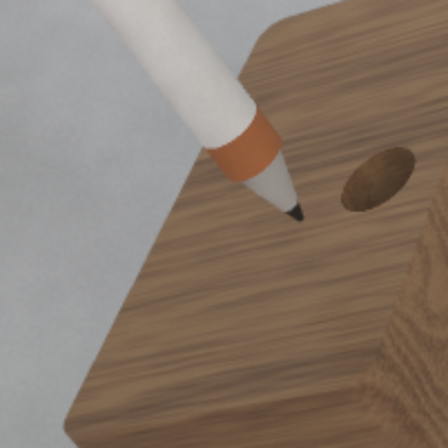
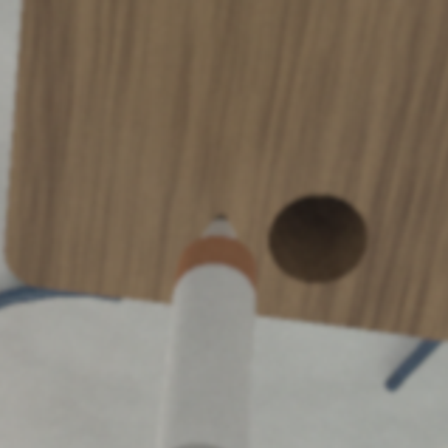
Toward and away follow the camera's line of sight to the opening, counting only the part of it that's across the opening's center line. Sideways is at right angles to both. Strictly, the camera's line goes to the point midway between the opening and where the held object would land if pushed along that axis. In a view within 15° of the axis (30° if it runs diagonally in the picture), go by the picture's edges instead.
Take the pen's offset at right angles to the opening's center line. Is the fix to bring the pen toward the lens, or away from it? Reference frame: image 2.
Away from the lens, 7.5 mm.
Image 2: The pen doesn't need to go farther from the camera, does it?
Yes, it does.
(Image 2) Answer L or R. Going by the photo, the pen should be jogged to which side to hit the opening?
R
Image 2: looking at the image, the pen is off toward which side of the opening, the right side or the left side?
the left side
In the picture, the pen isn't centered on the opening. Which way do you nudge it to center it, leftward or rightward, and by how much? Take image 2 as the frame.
Rightward, 12.8 mm
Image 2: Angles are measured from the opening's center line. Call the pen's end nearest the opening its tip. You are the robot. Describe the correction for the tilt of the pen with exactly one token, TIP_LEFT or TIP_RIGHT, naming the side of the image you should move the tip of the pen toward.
TIP_LEFT
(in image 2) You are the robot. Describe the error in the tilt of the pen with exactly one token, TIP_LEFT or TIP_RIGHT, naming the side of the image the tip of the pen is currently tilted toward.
TIP_RIGHT
